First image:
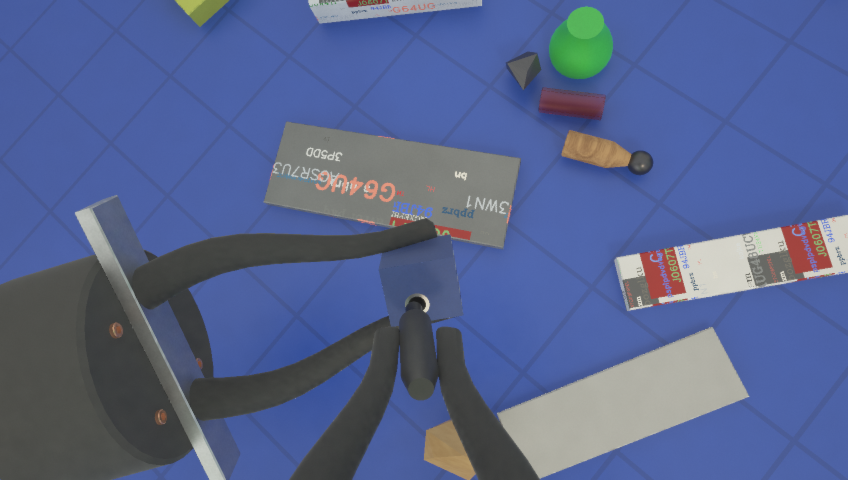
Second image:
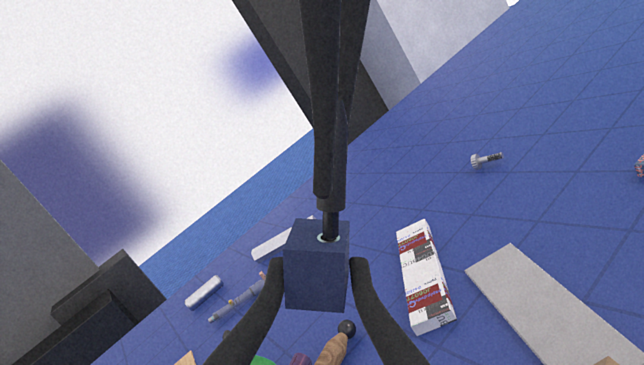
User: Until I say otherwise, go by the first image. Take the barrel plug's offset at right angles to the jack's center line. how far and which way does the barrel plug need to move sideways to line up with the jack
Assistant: 1.0 mm right
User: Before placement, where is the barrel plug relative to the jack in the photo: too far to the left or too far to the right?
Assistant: It's too far to the left.
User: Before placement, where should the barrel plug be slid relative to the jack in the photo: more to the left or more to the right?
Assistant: It should be slid more to the right.
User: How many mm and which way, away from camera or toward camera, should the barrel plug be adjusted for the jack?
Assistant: 1.0 mm toward the camera.
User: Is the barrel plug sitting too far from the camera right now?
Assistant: Yes
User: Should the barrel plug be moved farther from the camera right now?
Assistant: No
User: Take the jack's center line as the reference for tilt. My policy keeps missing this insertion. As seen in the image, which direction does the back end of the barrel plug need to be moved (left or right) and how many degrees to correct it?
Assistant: Left, 3.4 degrees
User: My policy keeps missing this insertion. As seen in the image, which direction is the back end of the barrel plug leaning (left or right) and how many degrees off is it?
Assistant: Right, 3.4 degrees
